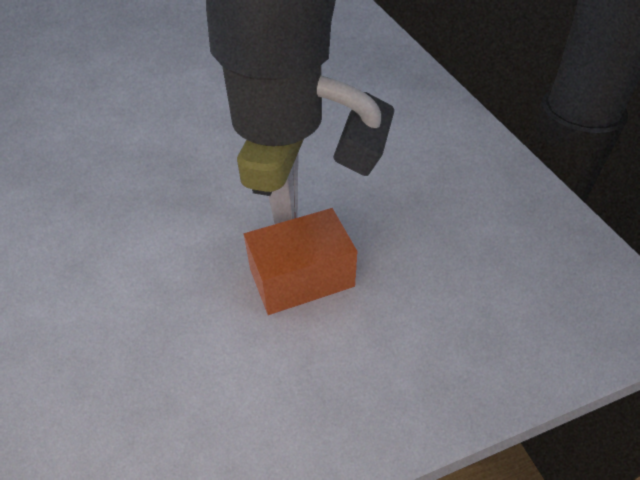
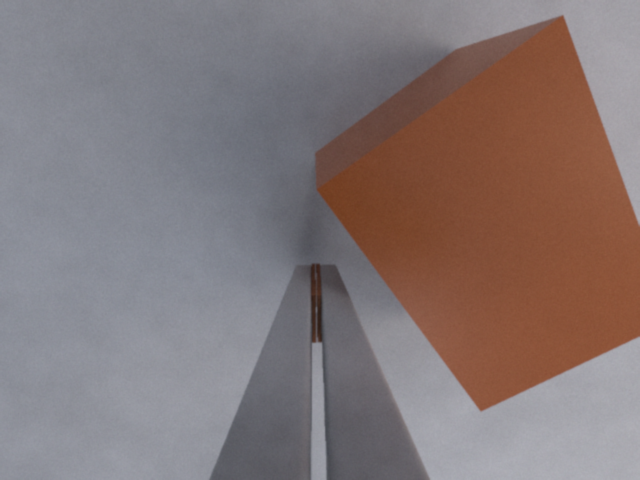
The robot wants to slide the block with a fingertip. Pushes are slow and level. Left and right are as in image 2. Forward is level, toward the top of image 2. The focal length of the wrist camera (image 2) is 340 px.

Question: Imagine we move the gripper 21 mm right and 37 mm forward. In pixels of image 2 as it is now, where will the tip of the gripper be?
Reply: [384, 175]

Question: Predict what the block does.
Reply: It slides, and turns clockwise by about 30° (seen from above).

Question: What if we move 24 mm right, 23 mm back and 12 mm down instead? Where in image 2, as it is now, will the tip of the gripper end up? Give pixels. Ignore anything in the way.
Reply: [375, 319]

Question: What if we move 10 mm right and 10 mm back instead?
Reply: [345, 309]
